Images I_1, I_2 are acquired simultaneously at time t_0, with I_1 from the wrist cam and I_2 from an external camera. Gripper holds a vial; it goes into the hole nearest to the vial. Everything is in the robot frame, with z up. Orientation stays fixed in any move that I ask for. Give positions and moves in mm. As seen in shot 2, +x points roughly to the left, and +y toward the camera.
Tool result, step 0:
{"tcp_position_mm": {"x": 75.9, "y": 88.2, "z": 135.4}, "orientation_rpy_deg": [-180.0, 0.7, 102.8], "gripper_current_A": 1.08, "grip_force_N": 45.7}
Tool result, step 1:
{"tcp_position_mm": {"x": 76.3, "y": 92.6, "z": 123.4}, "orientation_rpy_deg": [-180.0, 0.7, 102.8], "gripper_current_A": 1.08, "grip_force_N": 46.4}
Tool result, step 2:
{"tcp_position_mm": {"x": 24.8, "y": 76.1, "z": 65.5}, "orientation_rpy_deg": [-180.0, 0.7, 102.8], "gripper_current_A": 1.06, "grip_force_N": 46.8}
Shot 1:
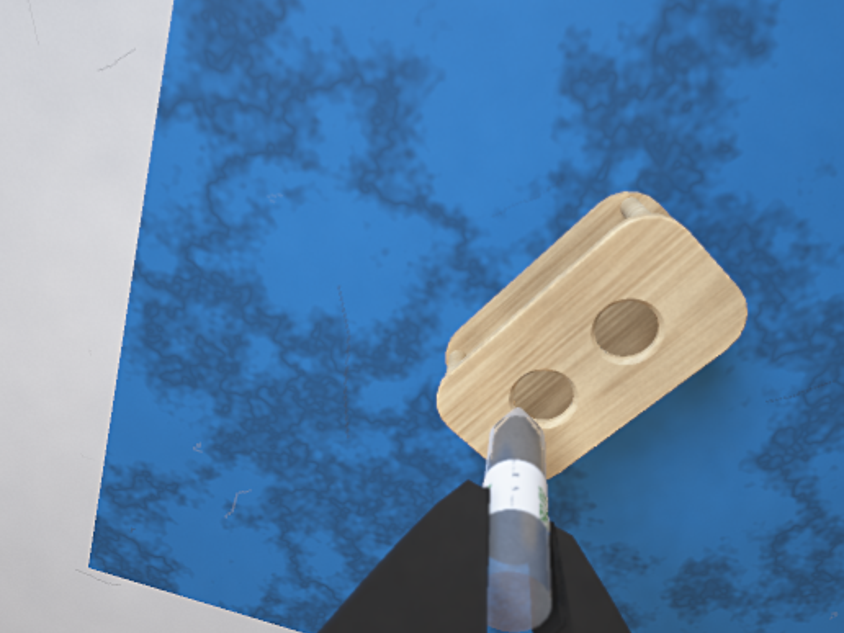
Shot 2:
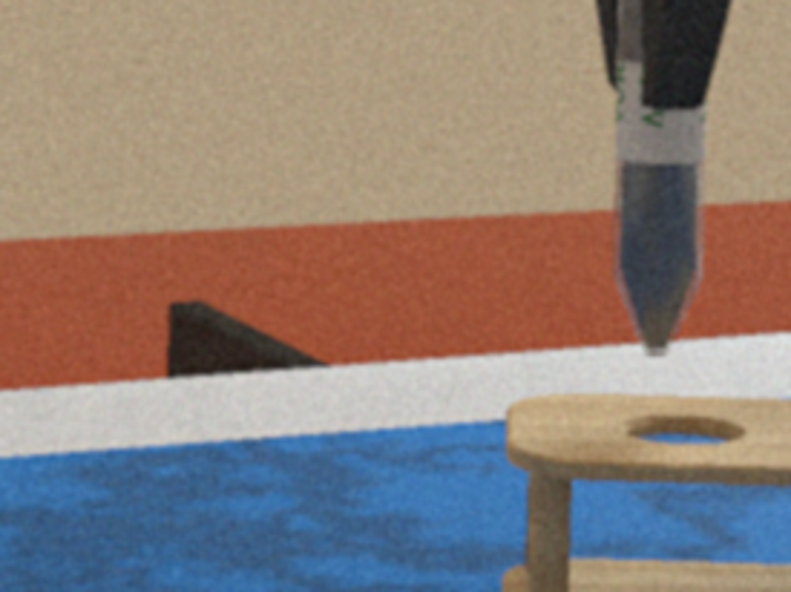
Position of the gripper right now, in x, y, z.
{"x": 24.8, "y": 76.1, "z": 65.5}
